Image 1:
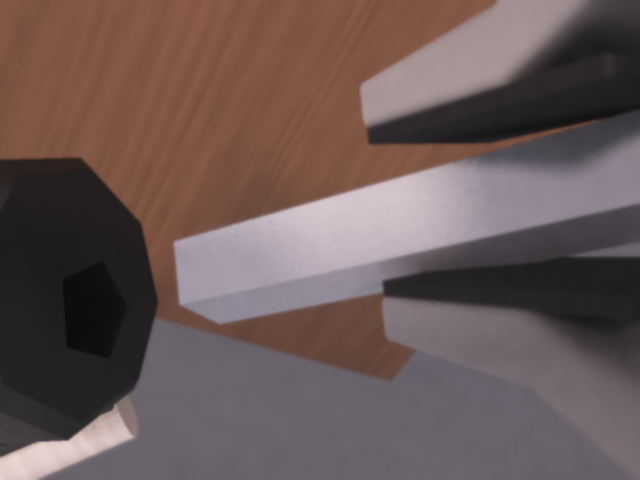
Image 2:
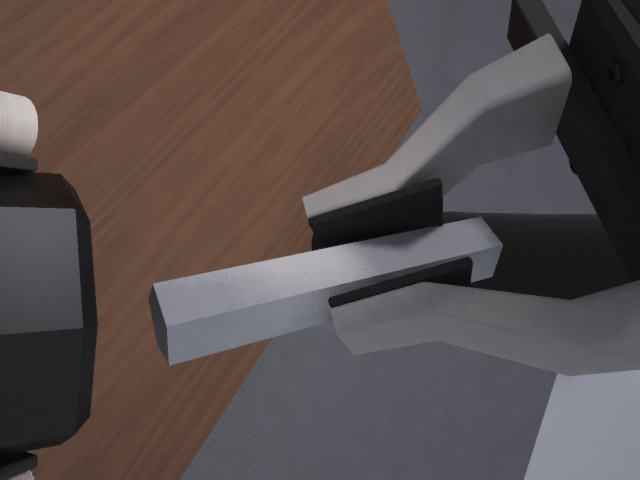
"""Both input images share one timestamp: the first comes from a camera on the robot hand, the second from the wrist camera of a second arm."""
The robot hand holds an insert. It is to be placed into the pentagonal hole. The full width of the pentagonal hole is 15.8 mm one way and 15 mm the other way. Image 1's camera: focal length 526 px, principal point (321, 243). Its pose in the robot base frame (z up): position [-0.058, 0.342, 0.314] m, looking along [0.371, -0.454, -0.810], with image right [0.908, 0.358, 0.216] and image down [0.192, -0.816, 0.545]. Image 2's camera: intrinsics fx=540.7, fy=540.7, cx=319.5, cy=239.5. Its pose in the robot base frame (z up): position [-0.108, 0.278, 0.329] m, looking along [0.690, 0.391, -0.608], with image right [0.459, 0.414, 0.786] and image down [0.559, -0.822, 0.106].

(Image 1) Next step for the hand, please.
Swing the insert's back end 5° toward the bottom of the picture and 10° to the far side, pivoting on its tip. Turn it 5° counterclockwise, as seen from its back end. Shift the insert 3.4 mm toward the bottom of the picture and 6.7 mm to the near side. Then push it straight in.
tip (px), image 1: (204, 275)
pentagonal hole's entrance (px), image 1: (95, 310)
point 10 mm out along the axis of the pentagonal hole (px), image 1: (152, 303)
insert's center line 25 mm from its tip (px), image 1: (346, 241)
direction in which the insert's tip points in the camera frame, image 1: [-0.89, 0.22, 0.40]
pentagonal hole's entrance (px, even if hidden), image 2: (75, 332)
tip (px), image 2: (158, 324)
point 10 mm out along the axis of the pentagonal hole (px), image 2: (138, 326)
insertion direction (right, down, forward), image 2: [-0.84, 0.00, -0.54]
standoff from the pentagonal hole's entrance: 15.5 mm
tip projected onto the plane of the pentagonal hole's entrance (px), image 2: (68, 331)
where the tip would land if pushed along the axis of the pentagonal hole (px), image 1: (120, 286)

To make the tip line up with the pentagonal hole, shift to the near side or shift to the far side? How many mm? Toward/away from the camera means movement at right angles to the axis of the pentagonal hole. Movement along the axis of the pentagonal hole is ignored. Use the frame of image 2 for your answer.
7.5 mm to the near side

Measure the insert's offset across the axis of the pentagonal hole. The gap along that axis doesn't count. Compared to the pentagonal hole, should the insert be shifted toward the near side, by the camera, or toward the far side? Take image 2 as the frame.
Toward the near side, 7.5 mm.

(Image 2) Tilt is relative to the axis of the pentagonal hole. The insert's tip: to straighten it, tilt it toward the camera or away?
Toward, by 7°.
